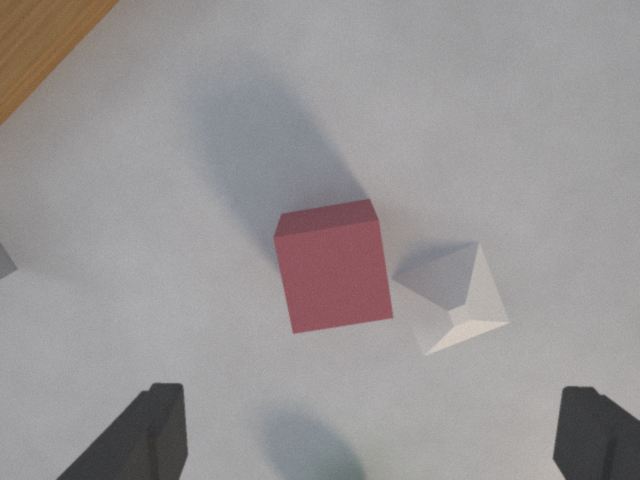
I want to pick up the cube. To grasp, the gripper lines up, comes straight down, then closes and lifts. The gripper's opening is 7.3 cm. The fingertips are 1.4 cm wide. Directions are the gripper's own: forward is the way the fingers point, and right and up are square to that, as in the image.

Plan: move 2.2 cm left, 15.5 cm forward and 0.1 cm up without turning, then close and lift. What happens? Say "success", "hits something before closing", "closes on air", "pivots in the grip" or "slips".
hits something before closing

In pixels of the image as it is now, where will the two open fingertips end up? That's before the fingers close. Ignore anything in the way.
(219, 223) and (373, 224)

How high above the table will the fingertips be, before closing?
2.8 cm
